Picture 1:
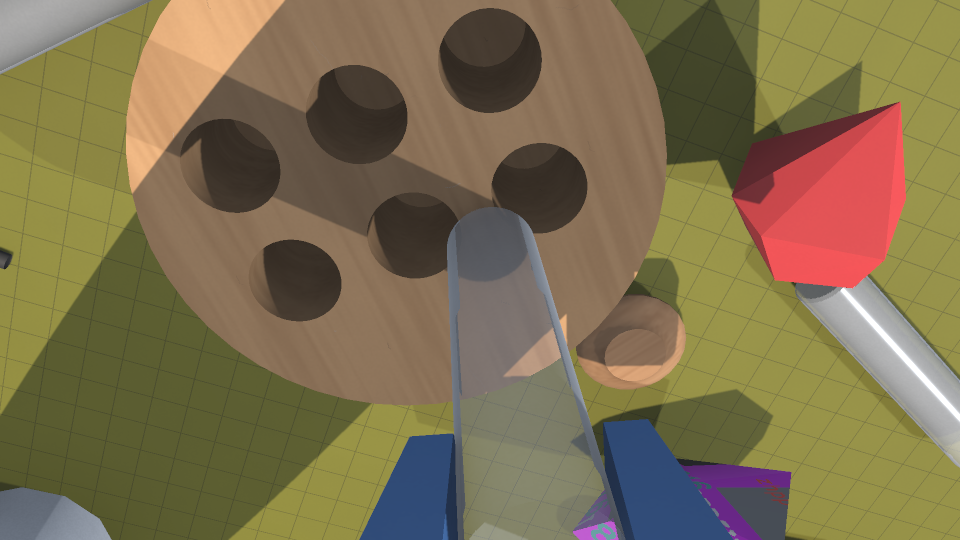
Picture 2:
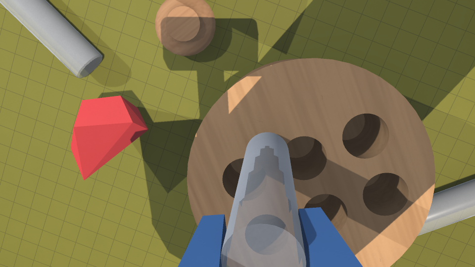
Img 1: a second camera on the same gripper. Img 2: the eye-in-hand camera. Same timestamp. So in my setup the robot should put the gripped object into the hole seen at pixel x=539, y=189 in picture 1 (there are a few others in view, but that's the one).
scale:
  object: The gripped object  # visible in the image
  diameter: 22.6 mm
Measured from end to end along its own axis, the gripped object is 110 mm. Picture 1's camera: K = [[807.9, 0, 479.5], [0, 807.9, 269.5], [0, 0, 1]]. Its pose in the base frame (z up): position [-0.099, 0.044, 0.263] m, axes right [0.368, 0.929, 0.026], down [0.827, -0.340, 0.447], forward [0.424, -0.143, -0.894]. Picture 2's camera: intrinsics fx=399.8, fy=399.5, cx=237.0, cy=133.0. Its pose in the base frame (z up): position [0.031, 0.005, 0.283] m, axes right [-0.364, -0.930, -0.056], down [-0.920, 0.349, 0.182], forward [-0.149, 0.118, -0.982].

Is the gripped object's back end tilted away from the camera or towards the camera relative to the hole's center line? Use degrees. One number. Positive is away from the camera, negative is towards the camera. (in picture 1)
-2
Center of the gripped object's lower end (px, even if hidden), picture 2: (267, 152)
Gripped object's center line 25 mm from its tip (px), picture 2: (266, 166)
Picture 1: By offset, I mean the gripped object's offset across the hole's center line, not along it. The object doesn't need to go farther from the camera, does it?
No, it doesn't.
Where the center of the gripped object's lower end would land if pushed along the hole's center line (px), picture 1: (490, 246)
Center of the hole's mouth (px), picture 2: (244, 179)
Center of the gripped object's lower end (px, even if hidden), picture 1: (491, 247)
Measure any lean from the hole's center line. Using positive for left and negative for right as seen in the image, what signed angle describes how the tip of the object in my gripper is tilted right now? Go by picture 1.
2°
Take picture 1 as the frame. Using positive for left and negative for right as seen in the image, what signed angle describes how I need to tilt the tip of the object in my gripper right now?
-2°
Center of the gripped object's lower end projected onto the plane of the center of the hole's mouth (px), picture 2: (267, 152)
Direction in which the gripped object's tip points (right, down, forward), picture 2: [0.08, -0.22, 0.97]
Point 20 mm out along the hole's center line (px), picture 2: (242, 191)
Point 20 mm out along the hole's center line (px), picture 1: (547, 221)
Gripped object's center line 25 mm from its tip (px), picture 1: (498, 289)
